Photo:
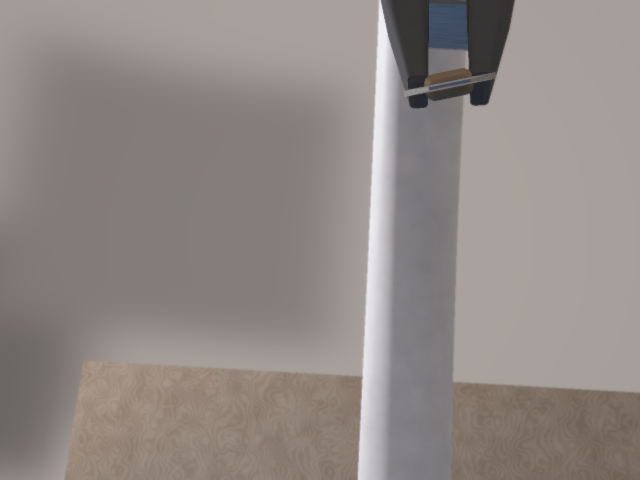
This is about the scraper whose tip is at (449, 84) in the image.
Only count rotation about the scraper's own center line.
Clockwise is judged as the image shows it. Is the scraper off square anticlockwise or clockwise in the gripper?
anticlockwise
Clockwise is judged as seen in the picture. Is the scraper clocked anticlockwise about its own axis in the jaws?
yes
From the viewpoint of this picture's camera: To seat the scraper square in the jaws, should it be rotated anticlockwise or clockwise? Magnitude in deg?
clockwise, 9 deg
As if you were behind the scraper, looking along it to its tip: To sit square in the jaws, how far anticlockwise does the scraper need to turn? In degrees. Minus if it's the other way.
9
